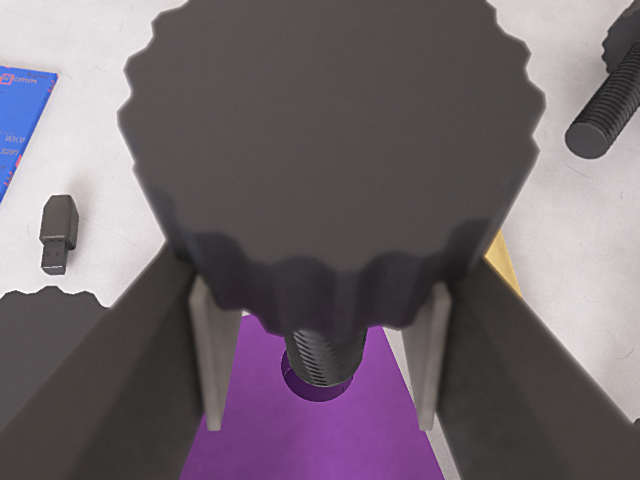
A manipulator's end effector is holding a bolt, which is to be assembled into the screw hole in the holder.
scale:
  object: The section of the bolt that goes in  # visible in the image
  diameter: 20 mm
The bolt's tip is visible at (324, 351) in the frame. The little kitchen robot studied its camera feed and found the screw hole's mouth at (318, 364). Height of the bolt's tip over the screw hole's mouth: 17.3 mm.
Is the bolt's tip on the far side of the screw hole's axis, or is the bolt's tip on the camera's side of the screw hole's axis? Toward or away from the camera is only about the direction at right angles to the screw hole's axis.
camera's side
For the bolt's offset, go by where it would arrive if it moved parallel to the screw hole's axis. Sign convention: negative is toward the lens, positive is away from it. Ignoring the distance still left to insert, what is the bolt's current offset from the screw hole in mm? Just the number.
-1.4
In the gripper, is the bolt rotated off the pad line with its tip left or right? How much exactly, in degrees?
0°
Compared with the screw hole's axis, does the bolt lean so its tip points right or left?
right
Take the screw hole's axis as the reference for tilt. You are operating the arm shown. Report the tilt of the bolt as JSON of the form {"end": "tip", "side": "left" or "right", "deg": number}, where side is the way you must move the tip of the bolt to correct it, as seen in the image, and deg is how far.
{"end": "tip", "side": "left", "deg": 4}
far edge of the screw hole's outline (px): (326, 330)
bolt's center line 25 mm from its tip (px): (325, 314)
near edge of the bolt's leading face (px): (316, 384)
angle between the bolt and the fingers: 59°
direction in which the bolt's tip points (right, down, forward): [0.00, 0.49, 0.87]
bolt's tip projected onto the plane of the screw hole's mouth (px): (319, 370)
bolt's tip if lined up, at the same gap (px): (322, 344)
